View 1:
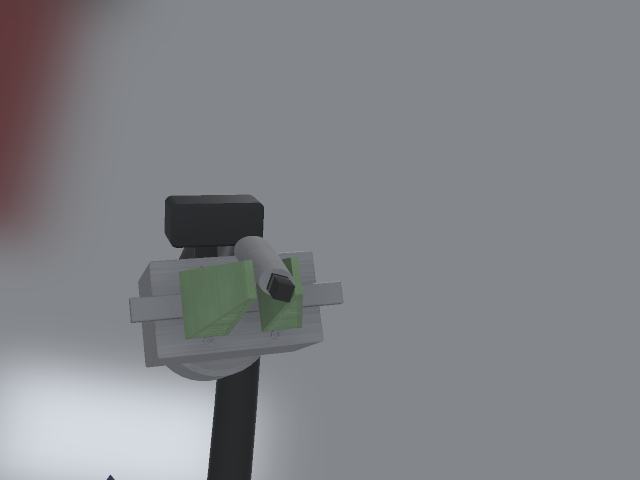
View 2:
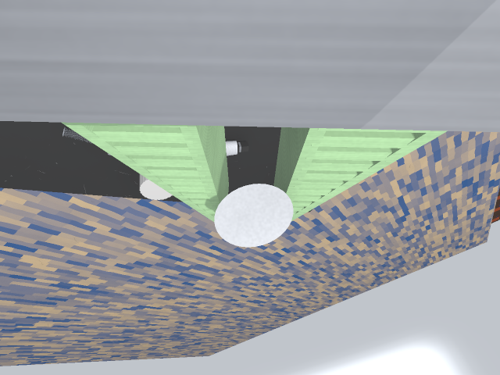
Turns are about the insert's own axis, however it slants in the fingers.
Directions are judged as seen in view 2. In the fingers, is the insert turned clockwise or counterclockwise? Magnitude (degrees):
Counterclockwise, 17 degrees
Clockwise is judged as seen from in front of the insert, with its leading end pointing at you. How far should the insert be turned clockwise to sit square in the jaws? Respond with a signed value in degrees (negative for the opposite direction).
-17
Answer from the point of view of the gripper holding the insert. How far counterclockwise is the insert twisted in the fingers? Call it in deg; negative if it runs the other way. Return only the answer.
17
